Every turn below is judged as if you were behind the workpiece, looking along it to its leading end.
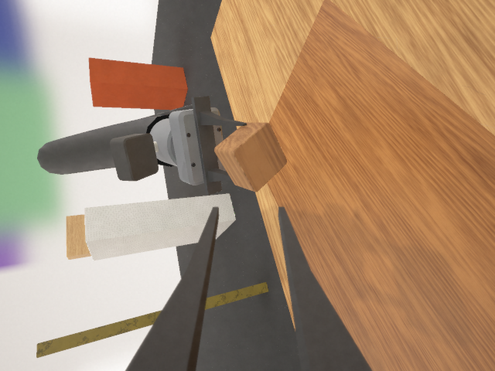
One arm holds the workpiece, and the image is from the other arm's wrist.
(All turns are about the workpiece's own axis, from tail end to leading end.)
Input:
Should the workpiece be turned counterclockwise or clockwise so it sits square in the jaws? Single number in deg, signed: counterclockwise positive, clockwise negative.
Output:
25
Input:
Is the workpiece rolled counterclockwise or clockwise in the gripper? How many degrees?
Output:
Clockwise, 25°
